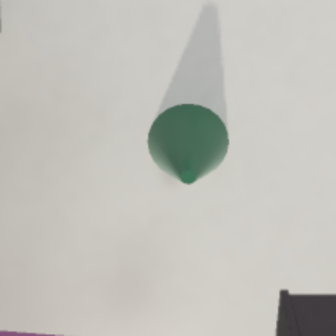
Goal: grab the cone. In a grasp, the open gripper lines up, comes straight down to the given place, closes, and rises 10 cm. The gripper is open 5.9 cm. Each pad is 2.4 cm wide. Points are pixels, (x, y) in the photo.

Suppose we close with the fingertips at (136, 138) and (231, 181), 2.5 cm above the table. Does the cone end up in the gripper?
Yes.
